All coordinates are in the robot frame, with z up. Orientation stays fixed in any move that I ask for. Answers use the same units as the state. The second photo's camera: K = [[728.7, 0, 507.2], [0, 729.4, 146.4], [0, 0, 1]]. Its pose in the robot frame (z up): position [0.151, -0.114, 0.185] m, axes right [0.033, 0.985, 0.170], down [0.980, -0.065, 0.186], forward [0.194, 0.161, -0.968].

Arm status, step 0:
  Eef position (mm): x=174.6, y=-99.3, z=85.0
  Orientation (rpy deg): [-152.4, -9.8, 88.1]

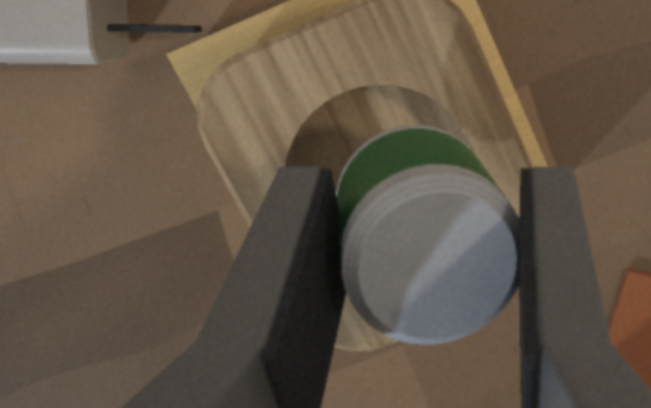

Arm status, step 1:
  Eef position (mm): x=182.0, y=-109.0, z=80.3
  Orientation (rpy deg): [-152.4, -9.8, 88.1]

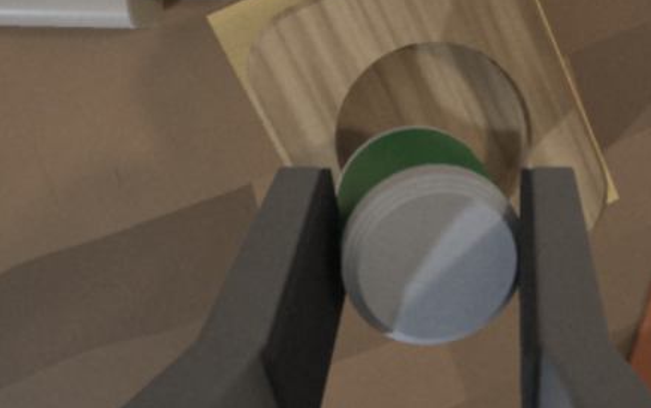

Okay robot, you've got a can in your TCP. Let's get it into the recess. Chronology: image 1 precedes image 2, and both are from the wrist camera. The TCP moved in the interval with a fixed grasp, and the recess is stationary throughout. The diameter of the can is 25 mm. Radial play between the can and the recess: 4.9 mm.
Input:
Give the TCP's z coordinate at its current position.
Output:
80.3

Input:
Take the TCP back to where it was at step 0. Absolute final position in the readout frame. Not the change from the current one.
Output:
x=174.6, y=-99.3, z=85.0

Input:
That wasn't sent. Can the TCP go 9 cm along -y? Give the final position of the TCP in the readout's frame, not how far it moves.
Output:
x=182.0, y=-199.0, z=80.3
